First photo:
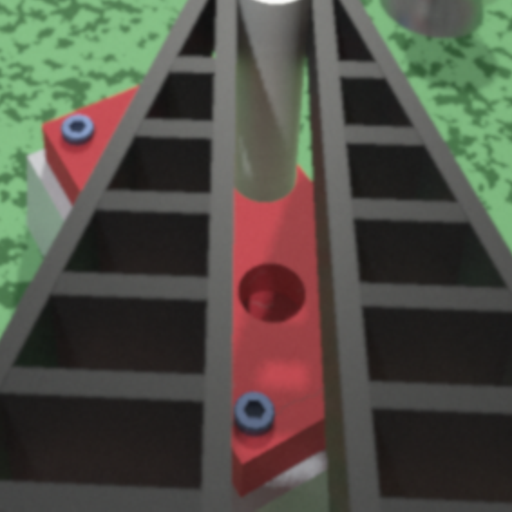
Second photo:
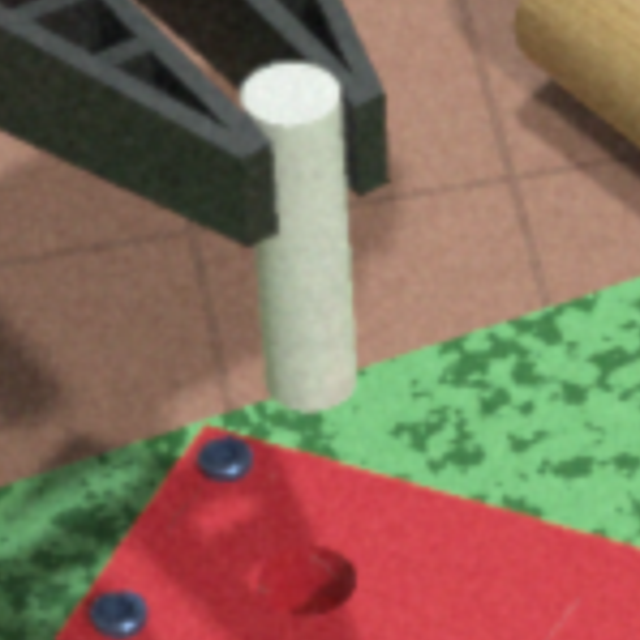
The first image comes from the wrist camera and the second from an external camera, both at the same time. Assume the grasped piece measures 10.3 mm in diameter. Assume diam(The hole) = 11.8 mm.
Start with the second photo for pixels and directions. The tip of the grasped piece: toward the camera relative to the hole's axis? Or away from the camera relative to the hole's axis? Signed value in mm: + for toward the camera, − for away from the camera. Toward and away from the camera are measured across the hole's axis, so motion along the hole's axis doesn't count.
-1.5
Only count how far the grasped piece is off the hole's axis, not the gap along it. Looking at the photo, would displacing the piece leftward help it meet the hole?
Yes
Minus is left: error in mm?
2.1 mm
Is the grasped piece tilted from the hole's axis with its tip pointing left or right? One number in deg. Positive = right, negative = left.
0
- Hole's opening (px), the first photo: [271, 292]
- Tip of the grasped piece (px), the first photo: [263, 176]
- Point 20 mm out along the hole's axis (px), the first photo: [276, 219]
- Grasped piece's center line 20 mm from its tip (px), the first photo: [268, 87]
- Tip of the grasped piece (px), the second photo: [311, 380]
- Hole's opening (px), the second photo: [307, 580]
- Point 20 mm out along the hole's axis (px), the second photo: [298, 459]
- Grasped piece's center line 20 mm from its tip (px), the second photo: [301, 247]
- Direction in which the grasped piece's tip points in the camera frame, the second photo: [-0.05, 0.70, 0.71]
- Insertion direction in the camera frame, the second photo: [-0.05, 0.70, 0.71]
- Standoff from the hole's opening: 31.0 mm
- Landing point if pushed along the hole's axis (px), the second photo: [324, 570]
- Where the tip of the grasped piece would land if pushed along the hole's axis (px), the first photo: [256, 292]
